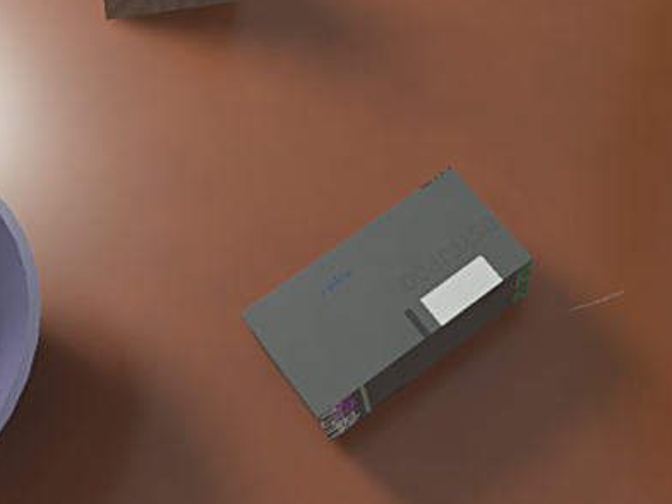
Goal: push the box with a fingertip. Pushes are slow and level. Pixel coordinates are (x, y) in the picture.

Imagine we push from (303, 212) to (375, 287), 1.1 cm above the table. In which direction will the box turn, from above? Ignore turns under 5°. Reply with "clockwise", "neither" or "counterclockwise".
neither
